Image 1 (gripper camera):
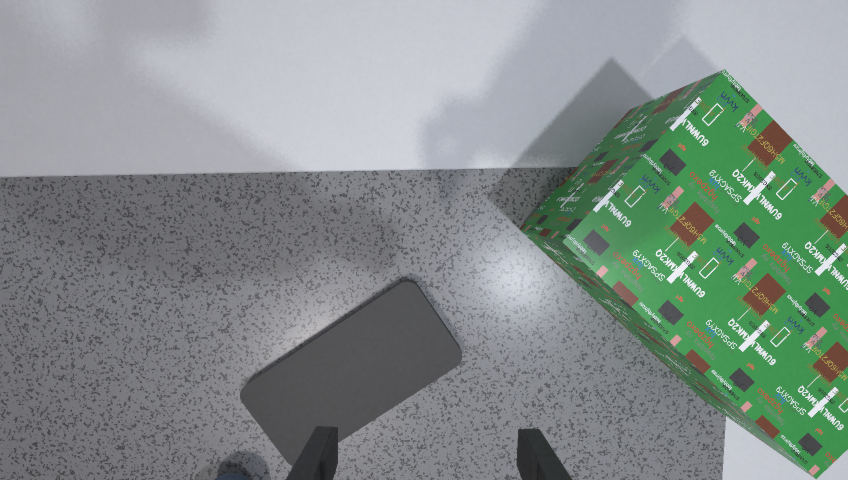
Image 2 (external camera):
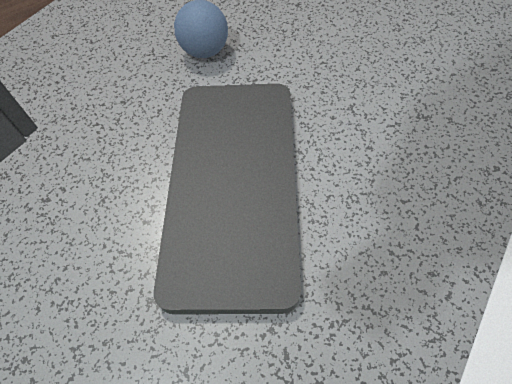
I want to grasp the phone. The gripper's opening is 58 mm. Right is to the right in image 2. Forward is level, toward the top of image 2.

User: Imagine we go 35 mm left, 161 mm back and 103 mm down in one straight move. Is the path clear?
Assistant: No
